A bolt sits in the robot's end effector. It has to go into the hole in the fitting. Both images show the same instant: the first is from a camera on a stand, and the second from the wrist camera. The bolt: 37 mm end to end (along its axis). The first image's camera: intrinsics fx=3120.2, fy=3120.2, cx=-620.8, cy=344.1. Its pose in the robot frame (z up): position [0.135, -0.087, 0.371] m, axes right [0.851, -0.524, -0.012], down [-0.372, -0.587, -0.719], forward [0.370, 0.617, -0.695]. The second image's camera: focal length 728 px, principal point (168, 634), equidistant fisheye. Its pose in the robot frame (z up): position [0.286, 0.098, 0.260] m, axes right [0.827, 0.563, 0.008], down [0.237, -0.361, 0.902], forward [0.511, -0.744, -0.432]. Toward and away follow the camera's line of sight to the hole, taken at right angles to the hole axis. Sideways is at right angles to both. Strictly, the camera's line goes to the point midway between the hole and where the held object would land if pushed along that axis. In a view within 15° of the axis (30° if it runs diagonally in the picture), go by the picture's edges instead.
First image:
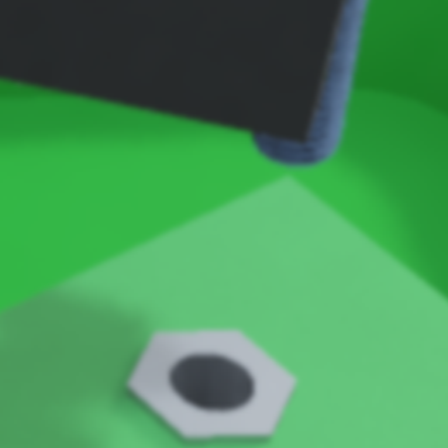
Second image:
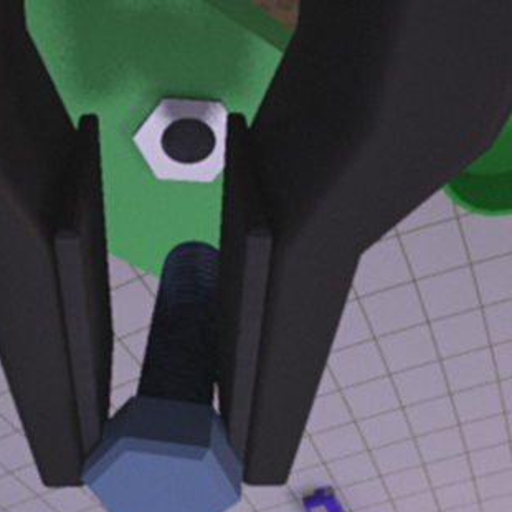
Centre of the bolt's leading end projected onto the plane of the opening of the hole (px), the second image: (188, 152)
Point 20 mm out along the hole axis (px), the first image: (248, 231)
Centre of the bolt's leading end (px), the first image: (294, 138)
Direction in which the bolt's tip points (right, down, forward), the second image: [0.11, -0.88, 0.46]
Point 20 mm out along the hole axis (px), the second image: (192, 203)
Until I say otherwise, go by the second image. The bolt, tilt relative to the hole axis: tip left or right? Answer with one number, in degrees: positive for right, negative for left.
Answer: 7
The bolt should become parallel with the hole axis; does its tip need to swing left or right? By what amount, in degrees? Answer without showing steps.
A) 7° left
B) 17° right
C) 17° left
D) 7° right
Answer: A
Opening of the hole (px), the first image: (212, 382)
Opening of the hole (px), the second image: (188, 141)
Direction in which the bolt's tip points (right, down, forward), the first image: [0.09, 0.65, 0.76]
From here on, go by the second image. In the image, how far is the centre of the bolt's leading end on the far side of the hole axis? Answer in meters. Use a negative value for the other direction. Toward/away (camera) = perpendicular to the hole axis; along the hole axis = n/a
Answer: 0.0020
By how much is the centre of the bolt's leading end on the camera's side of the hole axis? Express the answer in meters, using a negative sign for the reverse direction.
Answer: -0.0020
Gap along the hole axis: 0.0320 m
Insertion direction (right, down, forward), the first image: [0.01, 0.72, 0.69]
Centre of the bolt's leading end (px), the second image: (196, 265)
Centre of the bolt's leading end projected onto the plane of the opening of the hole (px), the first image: (231, 387)
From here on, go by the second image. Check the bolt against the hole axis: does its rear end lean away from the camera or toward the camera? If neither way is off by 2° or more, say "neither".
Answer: Toward
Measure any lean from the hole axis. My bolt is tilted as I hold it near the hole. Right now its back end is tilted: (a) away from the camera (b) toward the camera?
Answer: b
